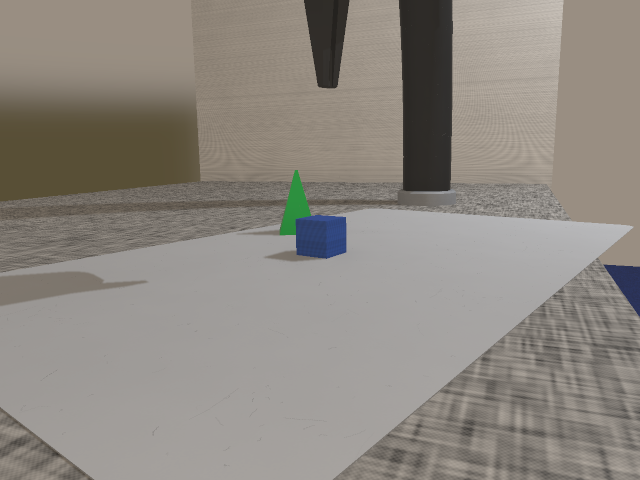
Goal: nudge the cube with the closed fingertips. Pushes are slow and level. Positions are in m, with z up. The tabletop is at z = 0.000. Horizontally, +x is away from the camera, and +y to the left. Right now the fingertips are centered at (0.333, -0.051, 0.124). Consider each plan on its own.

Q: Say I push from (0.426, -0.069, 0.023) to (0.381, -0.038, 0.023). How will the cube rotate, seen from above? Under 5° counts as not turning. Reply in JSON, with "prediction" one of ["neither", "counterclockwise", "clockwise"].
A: {"prediction": "counterclockwise"}

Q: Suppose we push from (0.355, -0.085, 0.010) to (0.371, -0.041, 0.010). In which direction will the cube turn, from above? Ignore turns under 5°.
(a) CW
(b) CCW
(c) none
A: a

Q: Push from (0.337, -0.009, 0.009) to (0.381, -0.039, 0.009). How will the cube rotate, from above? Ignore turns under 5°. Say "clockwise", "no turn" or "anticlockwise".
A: clockwise

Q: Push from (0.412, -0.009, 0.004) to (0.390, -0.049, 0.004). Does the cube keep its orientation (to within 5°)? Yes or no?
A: No

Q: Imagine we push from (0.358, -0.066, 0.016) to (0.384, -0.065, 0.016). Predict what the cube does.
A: It slides, and turns counterclockwise by about 25° (seen from above).

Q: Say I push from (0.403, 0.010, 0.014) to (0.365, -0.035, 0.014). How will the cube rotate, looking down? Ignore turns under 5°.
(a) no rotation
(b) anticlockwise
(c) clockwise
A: b

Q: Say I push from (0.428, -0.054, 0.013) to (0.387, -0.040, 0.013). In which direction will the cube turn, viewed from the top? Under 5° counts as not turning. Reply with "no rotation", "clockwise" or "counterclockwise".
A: counterclockwise

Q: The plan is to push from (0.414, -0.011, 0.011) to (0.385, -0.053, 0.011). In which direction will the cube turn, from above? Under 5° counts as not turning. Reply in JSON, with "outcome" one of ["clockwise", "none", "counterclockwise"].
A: {"outcome": "clockwise"}

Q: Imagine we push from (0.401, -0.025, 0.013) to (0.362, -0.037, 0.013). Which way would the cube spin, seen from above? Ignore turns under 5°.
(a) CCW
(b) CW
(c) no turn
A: a

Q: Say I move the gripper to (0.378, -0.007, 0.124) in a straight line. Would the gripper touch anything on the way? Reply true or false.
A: false

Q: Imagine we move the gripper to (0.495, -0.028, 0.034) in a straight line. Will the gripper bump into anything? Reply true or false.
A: true
